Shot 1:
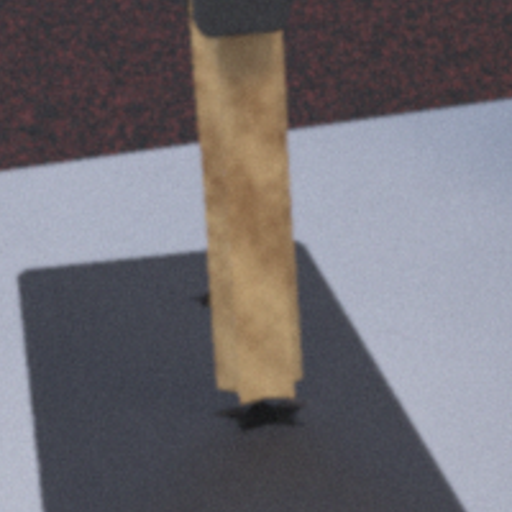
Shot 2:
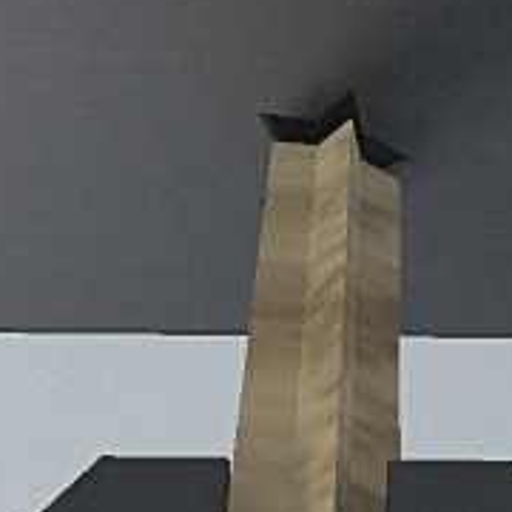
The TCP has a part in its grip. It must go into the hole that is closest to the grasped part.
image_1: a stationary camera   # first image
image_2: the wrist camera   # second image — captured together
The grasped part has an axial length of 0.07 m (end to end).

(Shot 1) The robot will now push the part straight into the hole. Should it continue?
Yes. It's lined up and straight, so push it straight in.
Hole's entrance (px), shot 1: [263, 412]
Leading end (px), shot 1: [262, 389]
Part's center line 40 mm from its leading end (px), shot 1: [240, 53]
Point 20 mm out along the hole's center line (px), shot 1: [252, 250]
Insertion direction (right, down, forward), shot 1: [0.06, 0.95, 0.31]
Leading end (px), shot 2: [329, 177]
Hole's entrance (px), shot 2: [329, 160]
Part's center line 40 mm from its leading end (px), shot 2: [309, 487]
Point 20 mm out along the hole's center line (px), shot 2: [324, 289]
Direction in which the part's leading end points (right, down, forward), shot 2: [0.03, -0.59, 0.81]
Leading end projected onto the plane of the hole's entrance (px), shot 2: [330, 160]
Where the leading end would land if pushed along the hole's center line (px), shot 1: [263, 412]
